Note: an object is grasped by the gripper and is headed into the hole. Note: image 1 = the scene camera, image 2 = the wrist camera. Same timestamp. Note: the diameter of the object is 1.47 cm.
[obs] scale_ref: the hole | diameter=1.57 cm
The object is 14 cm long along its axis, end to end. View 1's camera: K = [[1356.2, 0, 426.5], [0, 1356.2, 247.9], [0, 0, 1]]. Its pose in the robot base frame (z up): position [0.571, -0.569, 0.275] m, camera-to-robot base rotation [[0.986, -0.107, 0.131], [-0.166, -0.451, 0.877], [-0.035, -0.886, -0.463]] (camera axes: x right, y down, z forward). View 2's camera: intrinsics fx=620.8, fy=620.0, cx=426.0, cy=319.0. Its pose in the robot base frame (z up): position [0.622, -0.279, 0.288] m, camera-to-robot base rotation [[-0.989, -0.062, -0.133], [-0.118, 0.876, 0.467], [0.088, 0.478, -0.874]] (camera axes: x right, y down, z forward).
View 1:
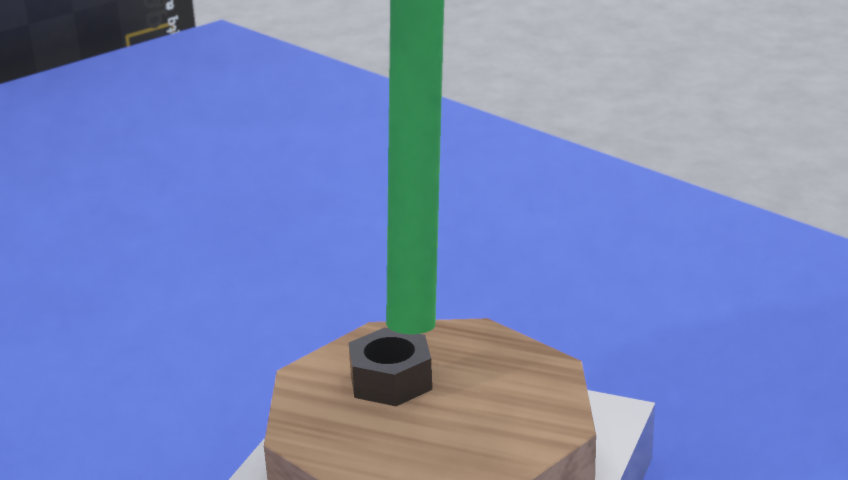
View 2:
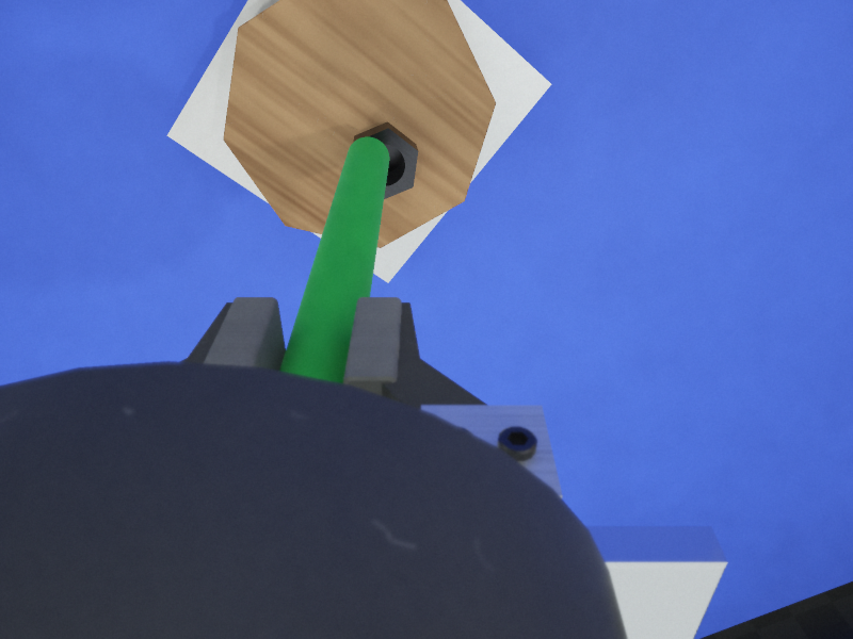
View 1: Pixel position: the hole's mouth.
(389, 350)
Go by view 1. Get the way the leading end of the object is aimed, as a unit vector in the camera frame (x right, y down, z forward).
[-0.02, 0.93, 0.36]
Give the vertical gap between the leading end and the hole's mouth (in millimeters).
11.5 mm
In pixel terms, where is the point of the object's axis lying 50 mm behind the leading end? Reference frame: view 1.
(414, 162)
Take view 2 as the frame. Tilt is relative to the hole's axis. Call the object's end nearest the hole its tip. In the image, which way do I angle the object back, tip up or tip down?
Tip down
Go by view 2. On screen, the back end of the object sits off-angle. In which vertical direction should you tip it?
Up
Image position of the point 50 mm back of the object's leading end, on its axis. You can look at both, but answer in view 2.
(354, 218)
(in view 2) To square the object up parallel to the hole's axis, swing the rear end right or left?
Right
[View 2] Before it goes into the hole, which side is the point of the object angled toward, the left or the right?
It's angled toward the right.
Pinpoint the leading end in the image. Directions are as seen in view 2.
(368, 157)
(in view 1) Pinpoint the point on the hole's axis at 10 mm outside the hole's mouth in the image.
(387, 321)
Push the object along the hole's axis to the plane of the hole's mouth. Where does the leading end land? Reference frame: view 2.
(368, 149)
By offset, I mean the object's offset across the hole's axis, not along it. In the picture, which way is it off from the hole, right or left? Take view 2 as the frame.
left
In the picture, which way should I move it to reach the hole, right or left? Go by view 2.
right
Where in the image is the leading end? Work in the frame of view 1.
(410, 324)
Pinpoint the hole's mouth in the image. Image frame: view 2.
(384, 165)
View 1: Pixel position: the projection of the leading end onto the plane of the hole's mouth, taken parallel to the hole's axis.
(412, 356)
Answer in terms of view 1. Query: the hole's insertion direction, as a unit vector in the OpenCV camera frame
[0.04, 0.89, 0.46]
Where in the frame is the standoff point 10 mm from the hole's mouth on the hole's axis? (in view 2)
(384, 172)
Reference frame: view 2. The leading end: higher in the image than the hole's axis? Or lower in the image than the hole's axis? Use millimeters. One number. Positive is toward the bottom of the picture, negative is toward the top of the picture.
-5.9
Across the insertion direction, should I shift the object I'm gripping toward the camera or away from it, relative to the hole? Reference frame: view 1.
I should shift it away from the camera.
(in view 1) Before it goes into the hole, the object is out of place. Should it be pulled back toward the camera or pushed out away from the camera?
Pushed out
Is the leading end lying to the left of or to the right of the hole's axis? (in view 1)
Right
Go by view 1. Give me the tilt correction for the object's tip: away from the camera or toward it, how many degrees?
Away from the camera, 6°
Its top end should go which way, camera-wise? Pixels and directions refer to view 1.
Toward the camera.
